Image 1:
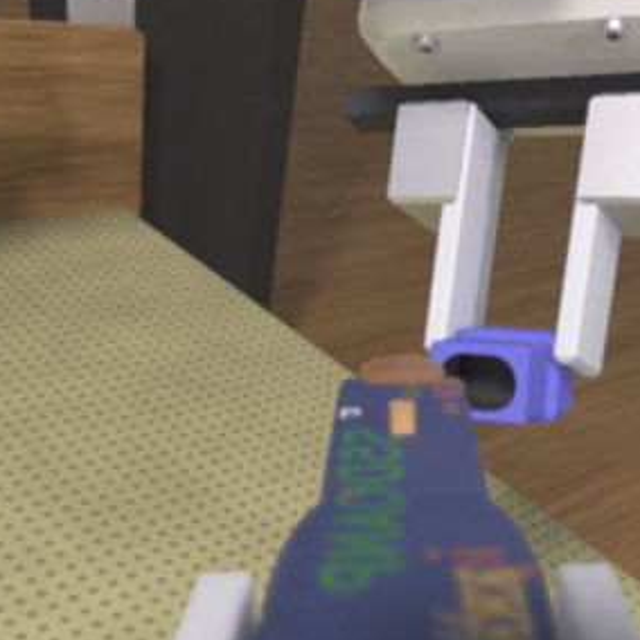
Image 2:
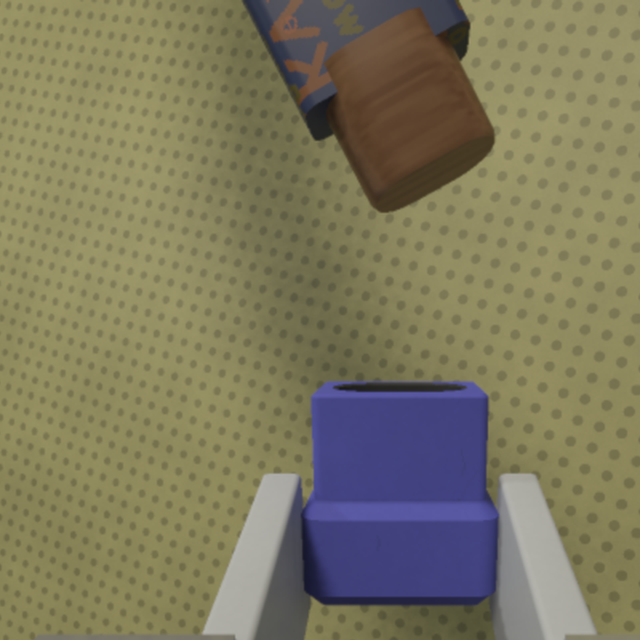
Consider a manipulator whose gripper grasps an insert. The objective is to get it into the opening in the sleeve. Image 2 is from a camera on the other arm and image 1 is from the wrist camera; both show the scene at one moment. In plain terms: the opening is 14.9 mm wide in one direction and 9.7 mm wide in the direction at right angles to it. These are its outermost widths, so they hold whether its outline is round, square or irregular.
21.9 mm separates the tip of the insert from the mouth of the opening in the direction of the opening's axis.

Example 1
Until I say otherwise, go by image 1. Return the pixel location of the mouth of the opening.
(476, 382)

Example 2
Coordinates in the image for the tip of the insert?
(401, 382)

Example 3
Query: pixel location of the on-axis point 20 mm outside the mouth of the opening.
(427, 394)

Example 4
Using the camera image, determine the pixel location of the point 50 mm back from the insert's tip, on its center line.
(404, 511)

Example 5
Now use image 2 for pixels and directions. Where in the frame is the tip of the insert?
(435, 176)

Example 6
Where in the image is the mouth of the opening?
(400, 387)

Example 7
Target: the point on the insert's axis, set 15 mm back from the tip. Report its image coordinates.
(367, 42)

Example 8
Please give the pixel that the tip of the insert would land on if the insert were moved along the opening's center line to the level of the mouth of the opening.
(432, 388)

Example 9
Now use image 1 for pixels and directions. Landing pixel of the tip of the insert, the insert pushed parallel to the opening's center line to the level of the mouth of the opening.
(458, 370)

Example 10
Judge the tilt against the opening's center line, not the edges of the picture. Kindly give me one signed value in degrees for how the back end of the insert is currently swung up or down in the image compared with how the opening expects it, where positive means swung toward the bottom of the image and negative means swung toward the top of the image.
+17°

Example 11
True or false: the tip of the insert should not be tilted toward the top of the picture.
True

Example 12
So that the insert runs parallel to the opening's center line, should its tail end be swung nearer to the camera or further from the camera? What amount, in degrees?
further, 25°

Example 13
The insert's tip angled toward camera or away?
away

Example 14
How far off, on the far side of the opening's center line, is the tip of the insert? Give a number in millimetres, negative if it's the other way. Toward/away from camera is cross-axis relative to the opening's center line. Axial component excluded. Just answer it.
3.0
